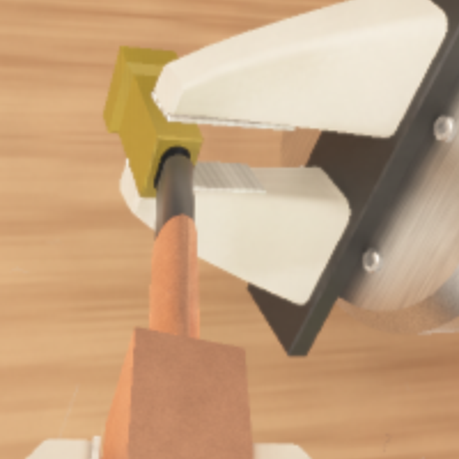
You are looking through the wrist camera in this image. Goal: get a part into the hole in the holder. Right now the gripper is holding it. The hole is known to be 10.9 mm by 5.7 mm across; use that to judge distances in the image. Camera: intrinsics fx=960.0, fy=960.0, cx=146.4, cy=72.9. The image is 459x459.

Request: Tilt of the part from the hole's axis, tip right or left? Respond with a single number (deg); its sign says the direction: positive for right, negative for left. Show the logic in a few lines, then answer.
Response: Tip at (175, 178)
50 mm back along its center line: (173, 386)
If it were straight, that would be at (260, 400)
The difference has a component of 75.9 px left
At about 7.36 px/mm, that's 75.9 / 7.36 = 10.3 mm
Its rear end leans asin(10.3 / 50) = 12° that way, so its tip points right
=> 12
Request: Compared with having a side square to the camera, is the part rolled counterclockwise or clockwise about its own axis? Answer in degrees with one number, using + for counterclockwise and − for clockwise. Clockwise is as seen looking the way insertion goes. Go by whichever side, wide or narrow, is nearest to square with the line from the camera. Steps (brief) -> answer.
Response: Across its tip, its midline runs from (161, 175) to (189, 181)
Square to the camera, that would run from (160, 178) to (189, 178)
So it's rolled about 13° clockwise
=> -13
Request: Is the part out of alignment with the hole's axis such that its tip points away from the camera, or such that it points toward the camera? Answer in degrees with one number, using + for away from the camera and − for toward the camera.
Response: 9
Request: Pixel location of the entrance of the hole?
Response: (171, 170)
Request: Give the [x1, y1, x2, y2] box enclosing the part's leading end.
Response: [157, 154, 192, 200]
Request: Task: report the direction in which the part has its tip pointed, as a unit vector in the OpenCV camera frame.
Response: [0.03, -0.46, 0.89]
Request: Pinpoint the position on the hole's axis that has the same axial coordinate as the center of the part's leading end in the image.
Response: (174, 177)
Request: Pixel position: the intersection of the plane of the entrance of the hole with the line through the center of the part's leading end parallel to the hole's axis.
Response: (172, 170)
